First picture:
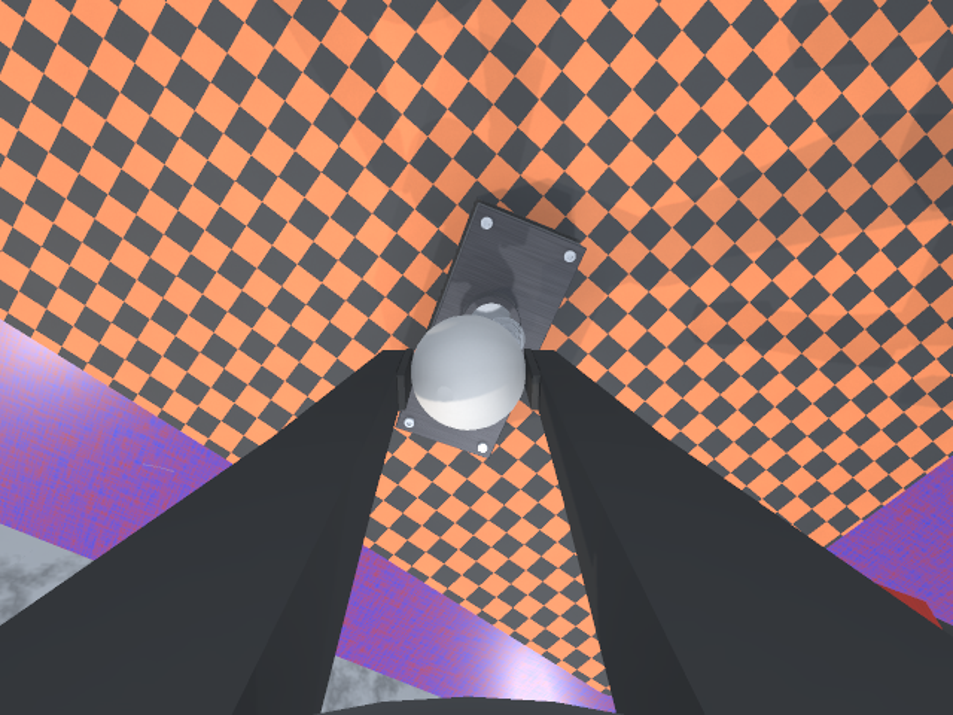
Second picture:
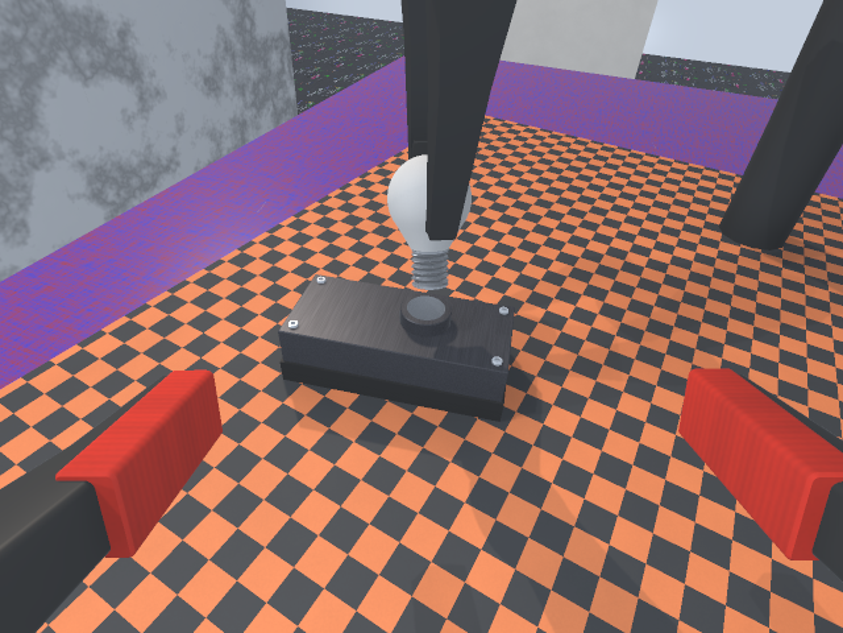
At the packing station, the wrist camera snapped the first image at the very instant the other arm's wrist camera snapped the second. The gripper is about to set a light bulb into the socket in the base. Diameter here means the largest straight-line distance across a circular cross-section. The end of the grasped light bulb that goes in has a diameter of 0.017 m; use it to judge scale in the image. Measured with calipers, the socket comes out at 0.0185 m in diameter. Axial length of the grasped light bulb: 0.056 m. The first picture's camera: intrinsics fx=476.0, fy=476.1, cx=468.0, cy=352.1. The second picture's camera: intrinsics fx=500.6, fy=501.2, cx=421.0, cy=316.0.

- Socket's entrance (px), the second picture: (426, 307)
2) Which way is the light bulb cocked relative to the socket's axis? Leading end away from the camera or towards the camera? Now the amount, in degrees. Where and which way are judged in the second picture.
21° towards
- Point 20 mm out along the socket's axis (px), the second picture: (428, 273)
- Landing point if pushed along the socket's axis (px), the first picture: (501, 324)
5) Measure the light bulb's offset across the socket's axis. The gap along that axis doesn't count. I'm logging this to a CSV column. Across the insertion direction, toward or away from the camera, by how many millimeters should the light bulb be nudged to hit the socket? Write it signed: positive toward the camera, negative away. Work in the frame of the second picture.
-4.3
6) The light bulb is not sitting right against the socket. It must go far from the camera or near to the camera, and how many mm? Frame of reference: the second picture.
Far from the camera, by 4.3 mm.
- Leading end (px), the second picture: (430, 285)
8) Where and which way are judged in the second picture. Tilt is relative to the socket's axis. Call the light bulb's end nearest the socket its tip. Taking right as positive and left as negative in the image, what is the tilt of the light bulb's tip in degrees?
4°
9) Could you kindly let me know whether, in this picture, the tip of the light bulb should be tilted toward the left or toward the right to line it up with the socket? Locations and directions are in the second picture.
The tip should be tilted toward the left.
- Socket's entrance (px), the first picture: (491, 324)
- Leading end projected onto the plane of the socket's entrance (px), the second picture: (428, 313)
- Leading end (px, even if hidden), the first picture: (504, 336)
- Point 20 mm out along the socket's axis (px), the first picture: (493, 340)
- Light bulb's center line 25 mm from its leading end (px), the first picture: (482, 358)
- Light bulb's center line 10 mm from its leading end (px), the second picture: (430, 263)
